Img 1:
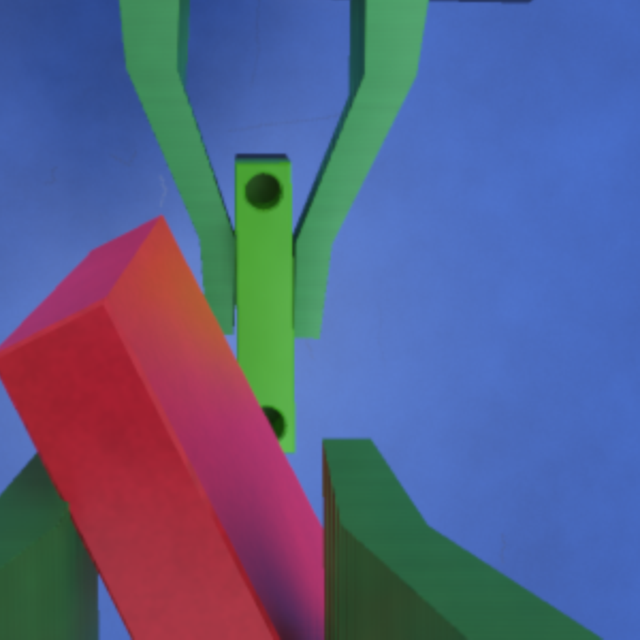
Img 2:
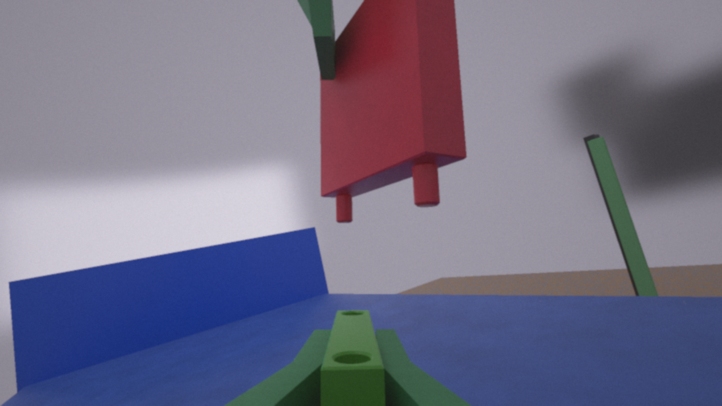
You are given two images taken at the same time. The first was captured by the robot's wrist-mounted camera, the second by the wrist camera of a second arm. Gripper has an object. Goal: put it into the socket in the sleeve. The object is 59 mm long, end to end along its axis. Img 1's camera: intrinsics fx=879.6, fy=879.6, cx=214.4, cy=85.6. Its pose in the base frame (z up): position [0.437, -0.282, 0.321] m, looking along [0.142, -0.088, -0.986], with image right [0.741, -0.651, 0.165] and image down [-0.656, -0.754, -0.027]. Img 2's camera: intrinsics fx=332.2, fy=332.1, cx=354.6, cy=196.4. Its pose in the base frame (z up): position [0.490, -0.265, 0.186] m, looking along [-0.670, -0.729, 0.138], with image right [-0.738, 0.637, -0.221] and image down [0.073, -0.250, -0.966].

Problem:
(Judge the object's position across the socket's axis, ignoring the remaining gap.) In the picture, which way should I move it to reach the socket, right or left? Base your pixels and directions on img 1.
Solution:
right
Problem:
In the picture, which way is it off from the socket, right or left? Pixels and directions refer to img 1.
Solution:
left
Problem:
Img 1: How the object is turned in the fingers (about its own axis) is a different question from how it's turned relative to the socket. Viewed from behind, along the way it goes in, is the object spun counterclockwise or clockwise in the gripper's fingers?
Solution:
counterclockwise
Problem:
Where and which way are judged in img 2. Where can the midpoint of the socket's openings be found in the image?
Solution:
(352, 329)
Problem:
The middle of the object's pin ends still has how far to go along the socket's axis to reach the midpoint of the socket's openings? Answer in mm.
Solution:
27.6 mm
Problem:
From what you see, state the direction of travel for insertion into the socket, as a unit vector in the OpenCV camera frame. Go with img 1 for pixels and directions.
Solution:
[0.03, 0.01, 1.00]
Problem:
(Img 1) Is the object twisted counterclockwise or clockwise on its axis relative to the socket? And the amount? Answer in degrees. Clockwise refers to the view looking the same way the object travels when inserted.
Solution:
Counterclockwise, 26 degrees
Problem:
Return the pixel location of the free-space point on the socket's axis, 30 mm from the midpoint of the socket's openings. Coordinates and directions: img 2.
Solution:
(350, 205)
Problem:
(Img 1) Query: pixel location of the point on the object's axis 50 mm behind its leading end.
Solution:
(206, 574)
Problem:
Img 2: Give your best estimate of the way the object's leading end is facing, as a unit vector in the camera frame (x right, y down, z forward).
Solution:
[0.02, 0.99, -0.16]
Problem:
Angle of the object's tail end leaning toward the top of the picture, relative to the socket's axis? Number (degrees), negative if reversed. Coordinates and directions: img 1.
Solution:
0
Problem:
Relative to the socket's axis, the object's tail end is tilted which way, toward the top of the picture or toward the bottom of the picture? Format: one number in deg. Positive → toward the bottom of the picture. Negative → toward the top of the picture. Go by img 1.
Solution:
0
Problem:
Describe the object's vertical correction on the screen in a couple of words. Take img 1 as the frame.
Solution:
Move it up
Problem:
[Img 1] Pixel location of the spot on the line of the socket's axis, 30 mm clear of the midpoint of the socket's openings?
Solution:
(269, 359)
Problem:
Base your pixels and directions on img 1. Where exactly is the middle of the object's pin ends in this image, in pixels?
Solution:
(221, 389)
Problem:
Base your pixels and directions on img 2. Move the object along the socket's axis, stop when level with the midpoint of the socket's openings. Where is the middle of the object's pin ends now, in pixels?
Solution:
(380, 323)
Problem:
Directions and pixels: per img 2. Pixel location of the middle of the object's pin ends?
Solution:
(377, 216)
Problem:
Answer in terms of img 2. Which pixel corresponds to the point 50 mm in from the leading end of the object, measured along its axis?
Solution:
(371, 45)
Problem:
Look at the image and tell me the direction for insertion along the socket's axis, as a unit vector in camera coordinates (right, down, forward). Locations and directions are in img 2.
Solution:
[0.02, 0.99, -0.16]
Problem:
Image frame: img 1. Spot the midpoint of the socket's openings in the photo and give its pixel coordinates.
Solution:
(264, 308)
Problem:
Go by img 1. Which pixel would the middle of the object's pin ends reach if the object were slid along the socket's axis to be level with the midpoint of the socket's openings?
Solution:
(225, 337)
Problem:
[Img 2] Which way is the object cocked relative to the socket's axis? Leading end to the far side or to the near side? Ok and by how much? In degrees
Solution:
0 degrees
